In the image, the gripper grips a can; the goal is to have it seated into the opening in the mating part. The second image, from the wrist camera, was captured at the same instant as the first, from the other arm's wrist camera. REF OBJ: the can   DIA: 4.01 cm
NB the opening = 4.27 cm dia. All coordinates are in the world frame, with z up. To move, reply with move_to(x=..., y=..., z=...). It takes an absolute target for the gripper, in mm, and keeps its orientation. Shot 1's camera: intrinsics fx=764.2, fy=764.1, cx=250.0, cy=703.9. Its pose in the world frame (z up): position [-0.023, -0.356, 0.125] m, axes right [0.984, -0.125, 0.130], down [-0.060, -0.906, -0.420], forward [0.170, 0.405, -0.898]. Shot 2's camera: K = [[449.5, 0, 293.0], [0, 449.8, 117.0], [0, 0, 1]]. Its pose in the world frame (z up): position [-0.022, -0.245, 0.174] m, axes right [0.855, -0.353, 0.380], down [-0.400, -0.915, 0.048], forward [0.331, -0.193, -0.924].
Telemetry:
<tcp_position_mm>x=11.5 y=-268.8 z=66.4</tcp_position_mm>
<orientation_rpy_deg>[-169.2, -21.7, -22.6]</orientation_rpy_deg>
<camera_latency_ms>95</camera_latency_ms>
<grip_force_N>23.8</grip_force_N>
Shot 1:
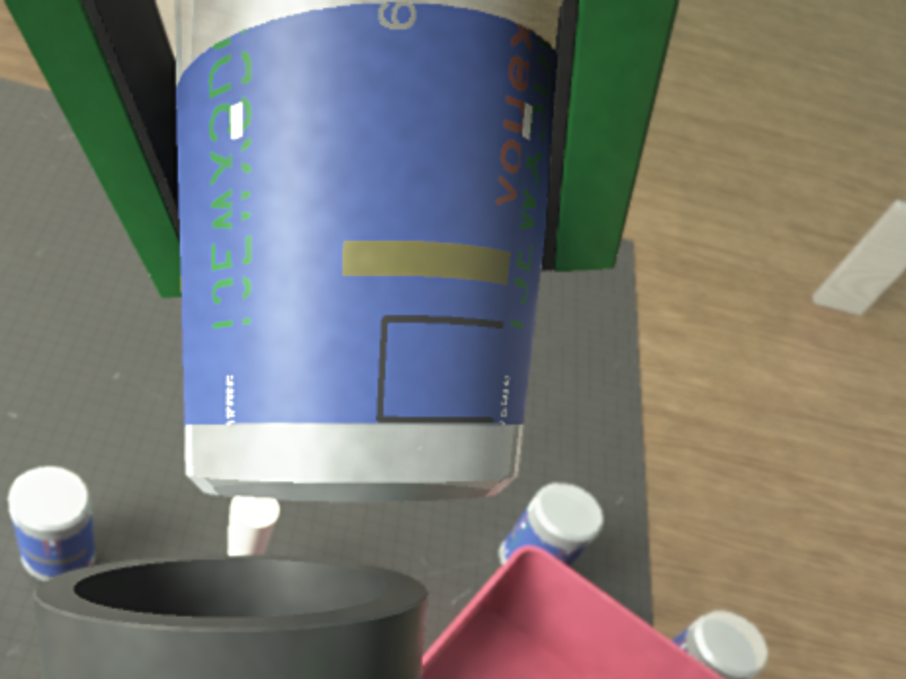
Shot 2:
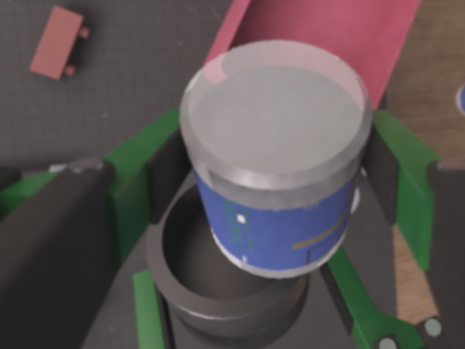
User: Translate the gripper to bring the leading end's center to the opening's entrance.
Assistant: move_to(x=-2.0, y=-272.3, z=51.7)
